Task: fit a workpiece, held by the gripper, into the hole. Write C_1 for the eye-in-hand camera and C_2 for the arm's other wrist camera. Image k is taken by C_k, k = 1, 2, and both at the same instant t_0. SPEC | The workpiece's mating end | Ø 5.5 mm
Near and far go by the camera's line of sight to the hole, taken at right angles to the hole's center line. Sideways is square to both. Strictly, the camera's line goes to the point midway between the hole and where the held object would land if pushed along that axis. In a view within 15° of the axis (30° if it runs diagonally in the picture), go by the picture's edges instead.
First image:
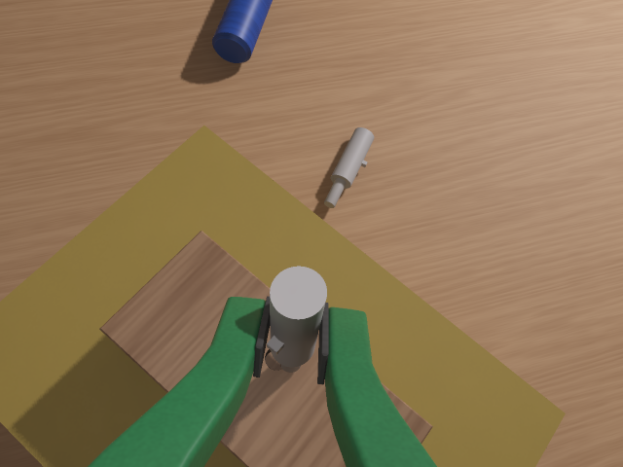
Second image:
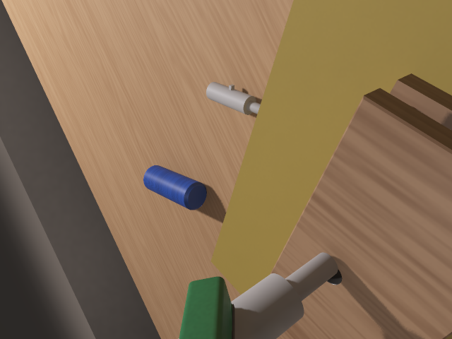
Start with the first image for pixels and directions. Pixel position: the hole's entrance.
(276, 358)
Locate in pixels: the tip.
(290, 362)
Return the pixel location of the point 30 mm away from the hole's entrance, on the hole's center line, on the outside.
(283, 334)
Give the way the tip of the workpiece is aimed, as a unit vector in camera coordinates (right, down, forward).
[-0.06, 0.51, 0.86]
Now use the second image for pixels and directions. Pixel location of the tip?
(328, 263)
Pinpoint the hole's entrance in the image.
(330, 273)
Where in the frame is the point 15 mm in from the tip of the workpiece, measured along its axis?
(280, 299)
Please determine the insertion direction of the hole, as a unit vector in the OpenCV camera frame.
[0.72, -0.34, 0.60]
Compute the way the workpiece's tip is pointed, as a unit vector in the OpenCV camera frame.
[0.79, -0.38, 0.48]
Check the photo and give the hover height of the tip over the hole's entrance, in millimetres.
1.1
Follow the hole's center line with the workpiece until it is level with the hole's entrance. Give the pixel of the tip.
(331, 260)
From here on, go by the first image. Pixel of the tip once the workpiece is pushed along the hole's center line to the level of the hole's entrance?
(290, 362)
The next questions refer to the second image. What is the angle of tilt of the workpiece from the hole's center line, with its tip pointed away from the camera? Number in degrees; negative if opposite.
-7
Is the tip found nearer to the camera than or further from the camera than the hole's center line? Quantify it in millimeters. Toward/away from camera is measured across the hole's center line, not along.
3.1 mm nearer
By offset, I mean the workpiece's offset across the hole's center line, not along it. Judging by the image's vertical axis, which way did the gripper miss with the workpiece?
Up
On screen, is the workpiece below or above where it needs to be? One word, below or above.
above
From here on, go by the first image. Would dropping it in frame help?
No
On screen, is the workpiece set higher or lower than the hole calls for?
lower
